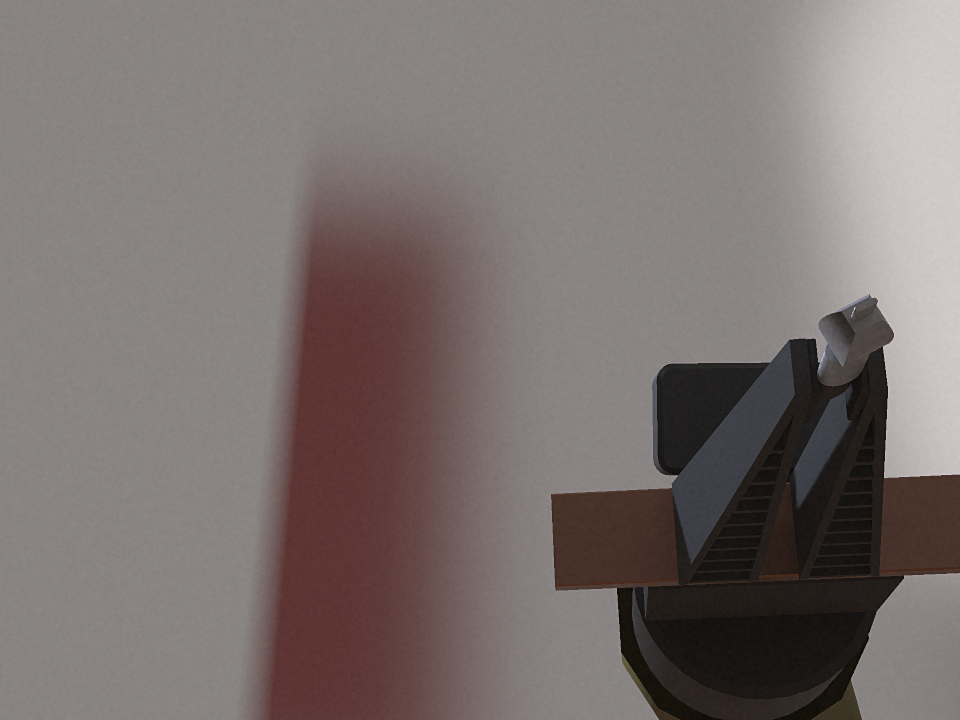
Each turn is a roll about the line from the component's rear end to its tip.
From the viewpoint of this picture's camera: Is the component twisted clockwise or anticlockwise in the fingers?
Anticlockwise
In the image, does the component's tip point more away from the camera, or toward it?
Toward
